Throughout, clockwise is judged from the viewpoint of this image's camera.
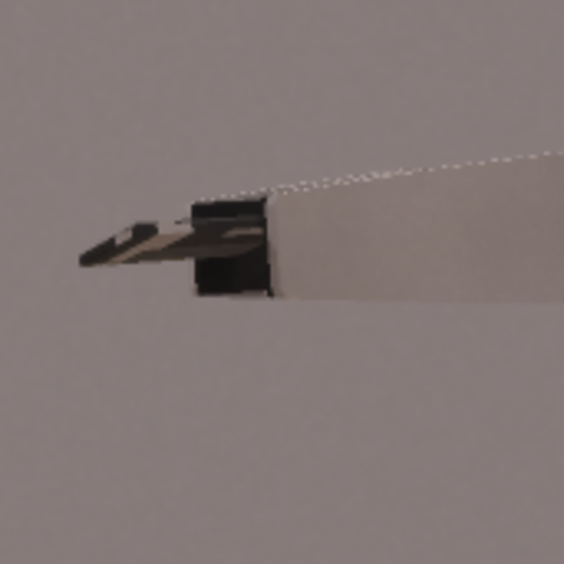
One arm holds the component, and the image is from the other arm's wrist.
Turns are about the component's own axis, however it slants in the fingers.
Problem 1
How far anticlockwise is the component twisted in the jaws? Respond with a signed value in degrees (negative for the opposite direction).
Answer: 12
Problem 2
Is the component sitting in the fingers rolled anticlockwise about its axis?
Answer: yes
